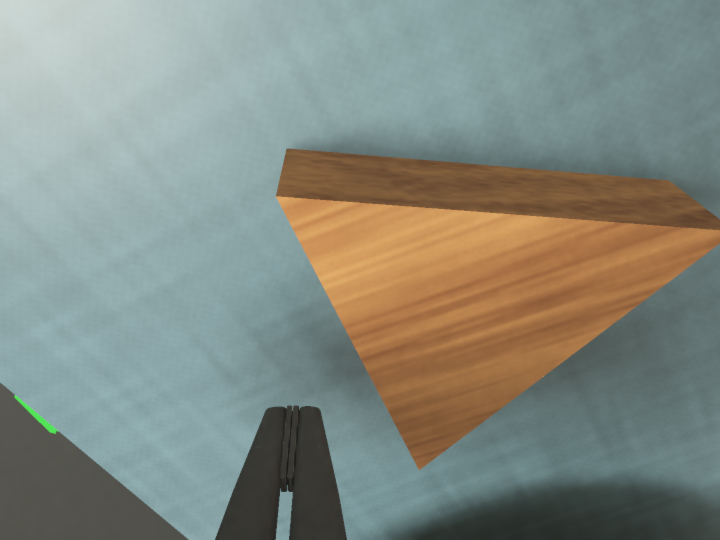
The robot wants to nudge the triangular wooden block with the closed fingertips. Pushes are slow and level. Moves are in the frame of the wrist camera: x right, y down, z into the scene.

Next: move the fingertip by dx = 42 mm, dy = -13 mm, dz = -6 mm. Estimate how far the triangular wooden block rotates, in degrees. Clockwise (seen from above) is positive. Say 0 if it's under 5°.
-34
